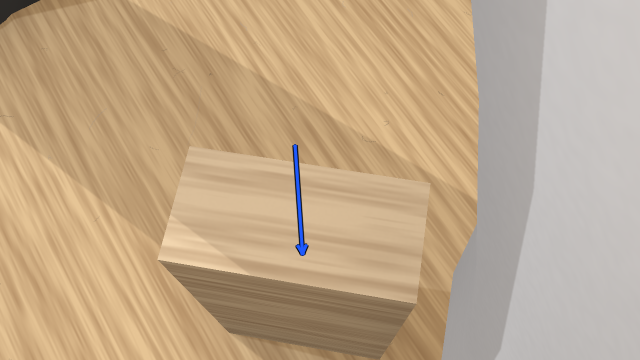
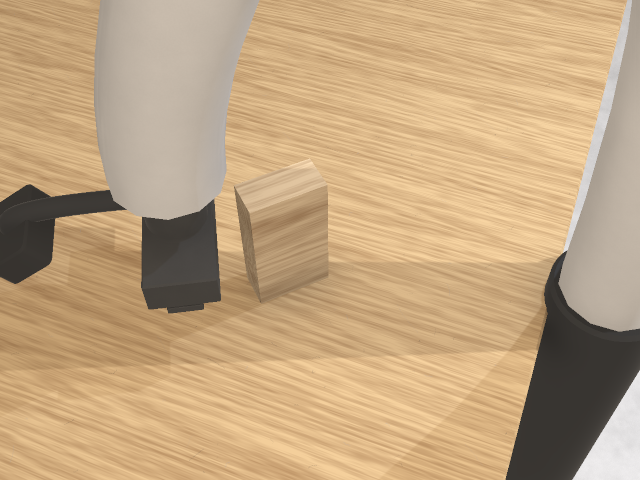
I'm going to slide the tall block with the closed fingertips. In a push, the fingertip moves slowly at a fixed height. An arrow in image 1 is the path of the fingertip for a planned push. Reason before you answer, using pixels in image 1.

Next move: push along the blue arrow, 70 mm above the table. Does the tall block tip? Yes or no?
Center of mass: (305, 276)
Path: (295, 145) to (302, 253)
The push is 70 mm up, and the edge of the base is 15 mm past the center of mass.
Tipping takes table friction over about 0.2, and most tables have more.
Answer: Yes
